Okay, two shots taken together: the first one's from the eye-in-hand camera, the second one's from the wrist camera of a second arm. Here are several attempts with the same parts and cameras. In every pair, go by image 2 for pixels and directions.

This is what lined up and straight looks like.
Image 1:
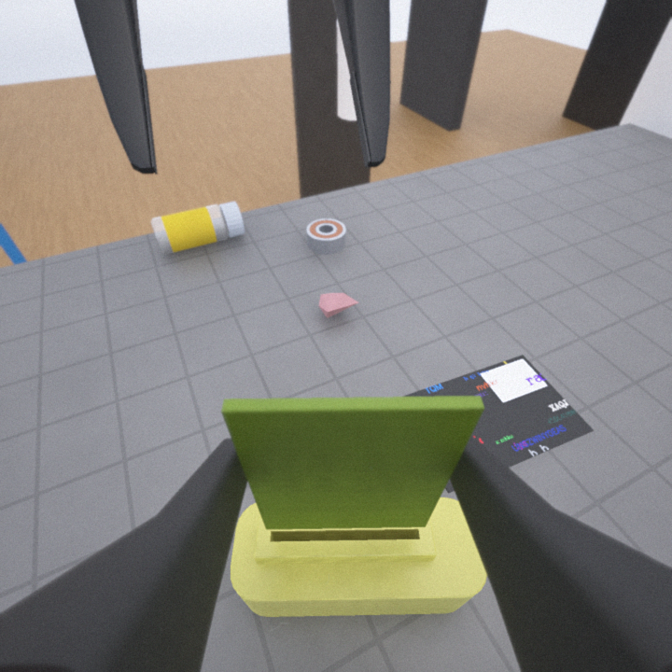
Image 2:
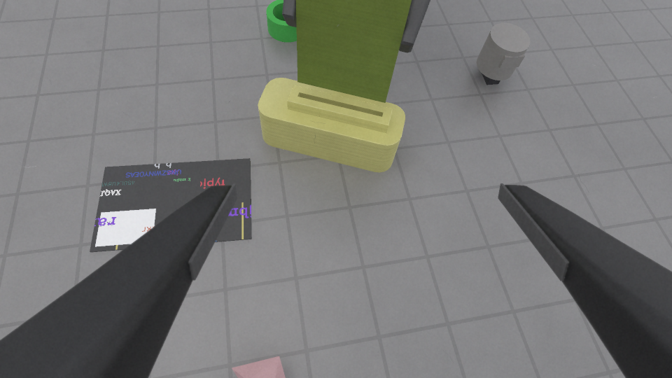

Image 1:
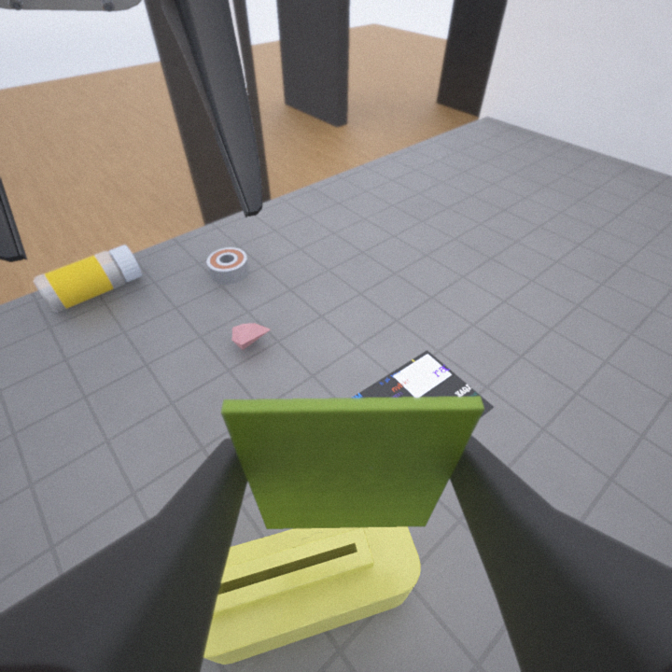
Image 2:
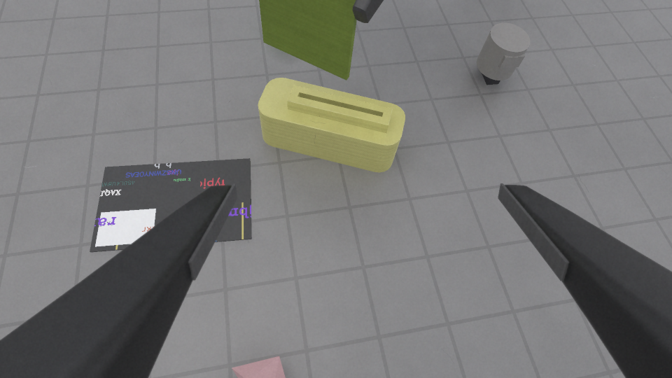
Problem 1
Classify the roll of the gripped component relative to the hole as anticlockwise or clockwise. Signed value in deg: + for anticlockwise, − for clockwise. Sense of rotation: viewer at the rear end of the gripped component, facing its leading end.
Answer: -15

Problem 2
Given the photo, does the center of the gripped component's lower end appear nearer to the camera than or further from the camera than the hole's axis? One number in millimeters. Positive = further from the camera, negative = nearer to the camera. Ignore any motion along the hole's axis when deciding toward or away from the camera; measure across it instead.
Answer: +3.9

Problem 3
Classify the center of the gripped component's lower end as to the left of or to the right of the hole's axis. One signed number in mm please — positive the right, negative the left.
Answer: -20.2

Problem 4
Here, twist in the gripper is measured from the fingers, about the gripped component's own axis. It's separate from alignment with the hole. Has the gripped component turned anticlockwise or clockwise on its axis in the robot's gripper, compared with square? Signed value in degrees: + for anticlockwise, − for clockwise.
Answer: 0

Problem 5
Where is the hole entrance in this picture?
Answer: (340, 104)

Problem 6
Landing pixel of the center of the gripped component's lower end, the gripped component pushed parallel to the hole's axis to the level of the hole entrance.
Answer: (305, 96)

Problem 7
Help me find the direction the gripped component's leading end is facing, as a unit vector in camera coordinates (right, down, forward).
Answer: [-0.07, 0.49, 0.87]

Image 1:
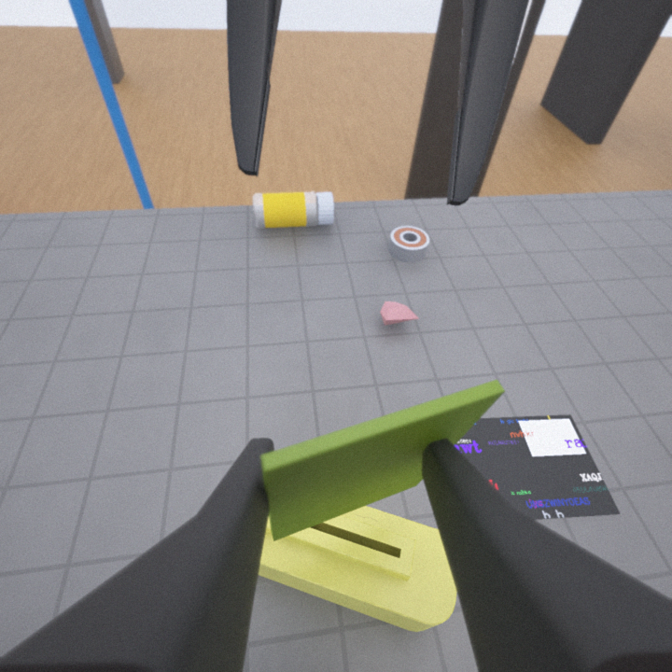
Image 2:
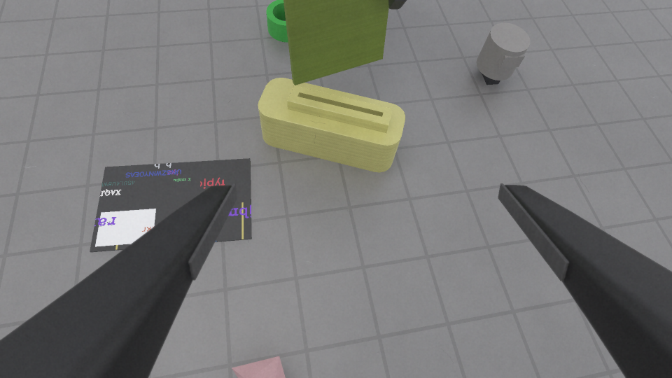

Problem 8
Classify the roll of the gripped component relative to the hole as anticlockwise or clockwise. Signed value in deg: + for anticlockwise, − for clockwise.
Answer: +38

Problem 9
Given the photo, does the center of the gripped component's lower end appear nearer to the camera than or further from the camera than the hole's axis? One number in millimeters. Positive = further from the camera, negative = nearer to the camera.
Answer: -0.7

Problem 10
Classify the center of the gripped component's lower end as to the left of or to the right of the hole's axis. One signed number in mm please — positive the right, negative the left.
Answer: -2.8

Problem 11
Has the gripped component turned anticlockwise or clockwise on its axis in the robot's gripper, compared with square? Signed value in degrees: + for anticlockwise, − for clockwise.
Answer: +20

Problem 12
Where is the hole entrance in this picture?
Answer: (340, 104)

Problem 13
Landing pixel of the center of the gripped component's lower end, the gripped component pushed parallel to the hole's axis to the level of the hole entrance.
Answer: (335, 104)

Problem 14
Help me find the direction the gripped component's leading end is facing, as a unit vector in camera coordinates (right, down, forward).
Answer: [0.00, 0.55, 0.84]

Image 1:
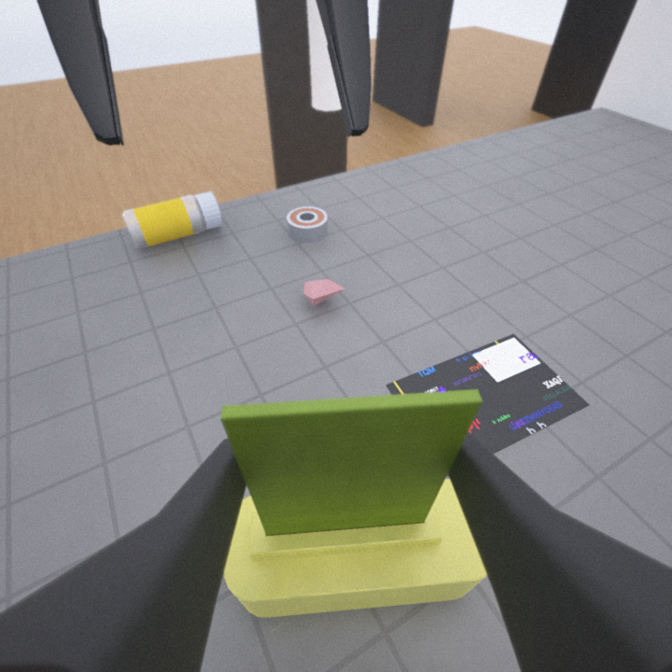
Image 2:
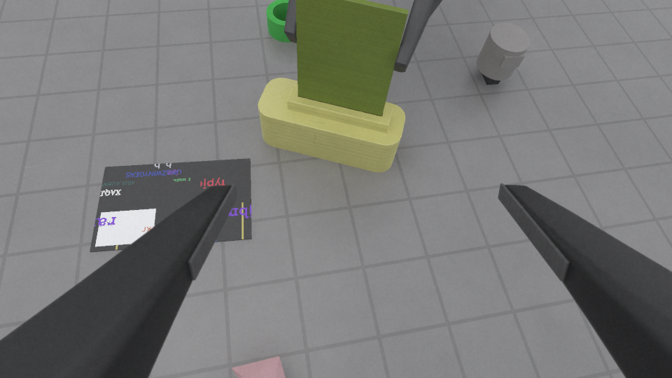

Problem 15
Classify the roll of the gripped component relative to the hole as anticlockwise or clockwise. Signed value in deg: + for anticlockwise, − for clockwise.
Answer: 0

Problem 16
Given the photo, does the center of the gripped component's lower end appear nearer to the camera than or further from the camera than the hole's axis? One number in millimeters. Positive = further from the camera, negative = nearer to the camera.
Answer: 0.0

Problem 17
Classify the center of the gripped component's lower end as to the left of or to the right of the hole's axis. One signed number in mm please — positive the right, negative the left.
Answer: 0.0

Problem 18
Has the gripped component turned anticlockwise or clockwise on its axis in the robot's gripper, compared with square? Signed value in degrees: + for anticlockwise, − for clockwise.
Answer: +4

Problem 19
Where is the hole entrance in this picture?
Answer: (340, 104)

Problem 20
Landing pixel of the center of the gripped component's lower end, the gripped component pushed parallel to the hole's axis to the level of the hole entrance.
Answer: (340, 104)

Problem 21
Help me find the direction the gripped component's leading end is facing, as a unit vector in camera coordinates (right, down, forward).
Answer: [-0.07, 0.49, 0.87]

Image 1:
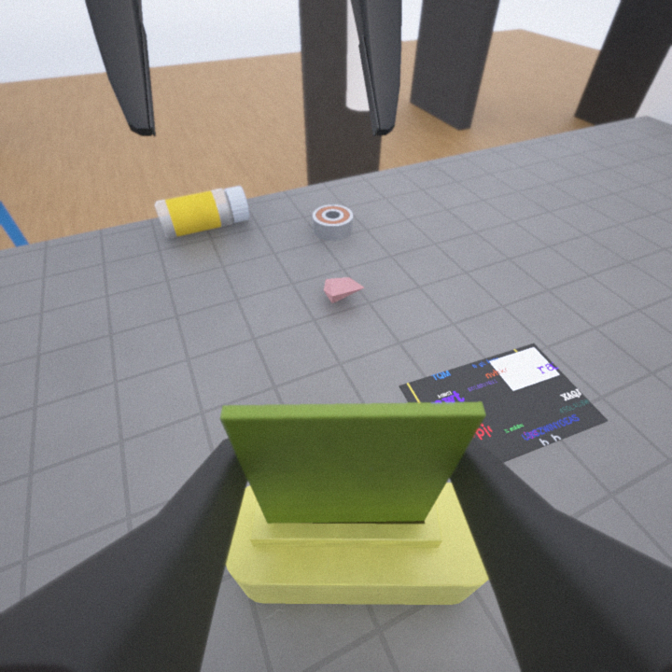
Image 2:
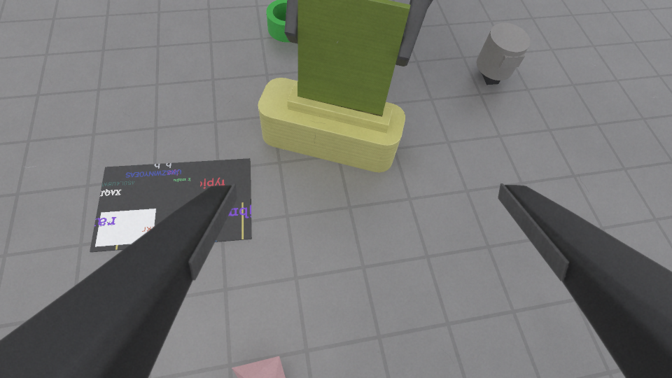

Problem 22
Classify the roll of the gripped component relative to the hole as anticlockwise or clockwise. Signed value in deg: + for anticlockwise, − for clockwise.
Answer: +1

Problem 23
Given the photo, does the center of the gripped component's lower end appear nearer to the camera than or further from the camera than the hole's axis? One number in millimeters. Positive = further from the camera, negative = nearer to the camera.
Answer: -0.1

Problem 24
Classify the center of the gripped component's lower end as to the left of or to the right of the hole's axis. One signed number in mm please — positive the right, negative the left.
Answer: 0.0

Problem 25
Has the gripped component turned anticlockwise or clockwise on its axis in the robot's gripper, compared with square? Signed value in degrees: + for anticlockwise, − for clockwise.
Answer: 0

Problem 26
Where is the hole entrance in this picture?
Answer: (340, 104)

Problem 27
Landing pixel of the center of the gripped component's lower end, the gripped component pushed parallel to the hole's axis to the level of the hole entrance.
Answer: (340, 104)

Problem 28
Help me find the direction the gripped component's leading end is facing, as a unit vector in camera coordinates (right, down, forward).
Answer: [-0.08, 0.53, 0.84]

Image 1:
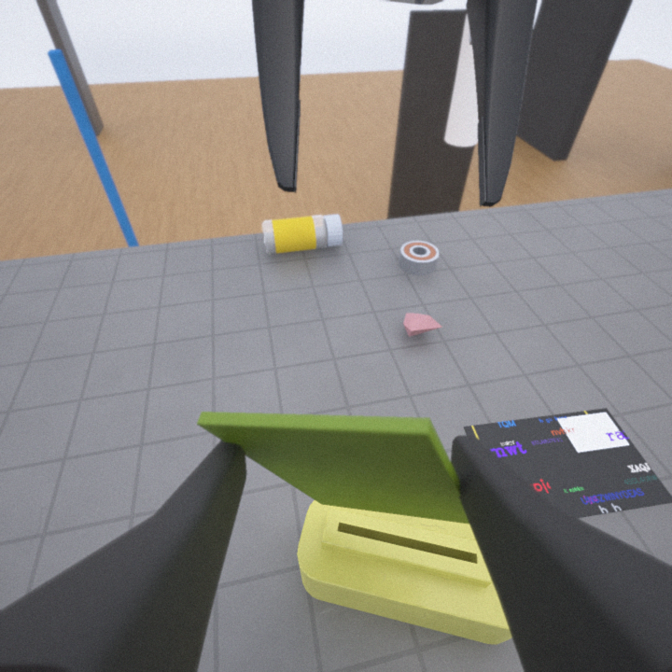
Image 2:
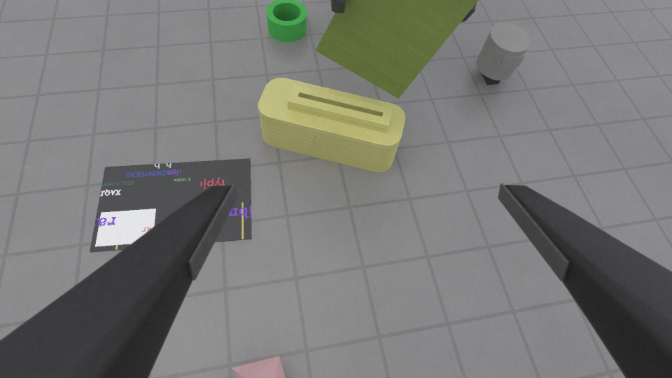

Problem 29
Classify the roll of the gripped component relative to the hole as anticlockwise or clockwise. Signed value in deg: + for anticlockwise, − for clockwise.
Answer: -1

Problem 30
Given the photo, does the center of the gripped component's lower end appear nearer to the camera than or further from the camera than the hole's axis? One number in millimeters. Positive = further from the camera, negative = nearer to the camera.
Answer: -1.0

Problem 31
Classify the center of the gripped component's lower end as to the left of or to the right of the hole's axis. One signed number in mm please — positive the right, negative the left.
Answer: +7.5

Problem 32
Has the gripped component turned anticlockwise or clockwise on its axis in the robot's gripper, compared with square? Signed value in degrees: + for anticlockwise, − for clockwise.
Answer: -13

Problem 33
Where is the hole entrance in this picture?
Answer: (340, 104)

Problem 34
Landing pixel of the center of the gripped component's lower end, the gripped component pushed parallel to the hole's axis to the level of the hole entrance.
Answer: (353, 107)

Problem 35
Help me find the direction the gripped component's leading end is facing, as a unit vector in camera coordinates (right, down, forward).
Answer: [-0.44, 0.52, 0.73]
